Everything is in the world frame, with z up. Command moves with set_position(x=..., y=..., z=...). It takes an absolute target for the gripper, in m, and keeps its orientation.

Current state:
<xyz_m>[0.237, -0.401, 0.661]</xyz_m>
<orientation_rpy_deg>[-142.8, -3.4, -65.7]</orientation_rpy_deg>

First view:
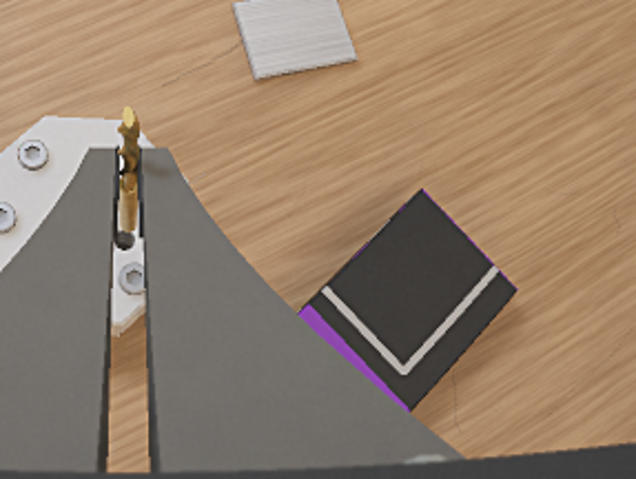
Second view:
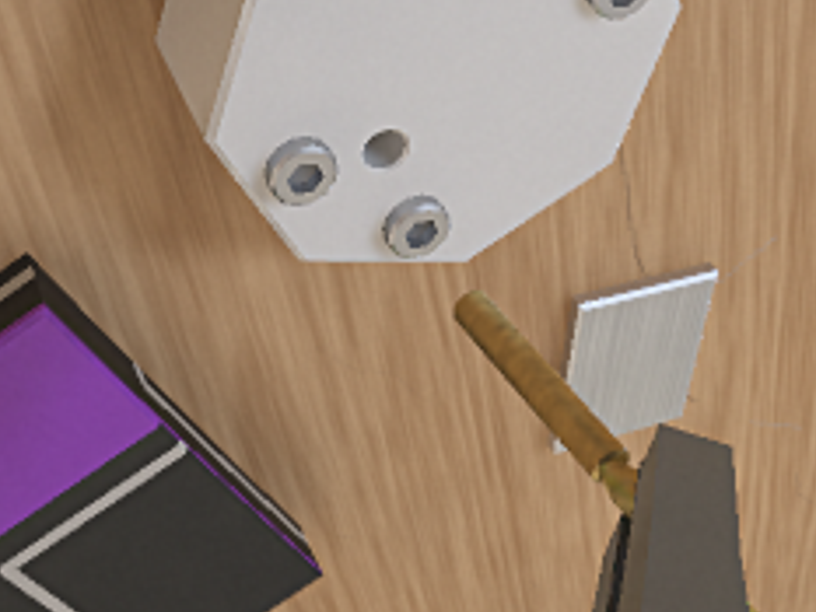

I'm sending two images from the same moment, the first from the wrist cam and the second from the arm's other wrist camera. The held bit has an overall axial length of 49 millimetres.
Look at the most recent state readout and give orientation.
[-142.8, -3.4, -65.7]
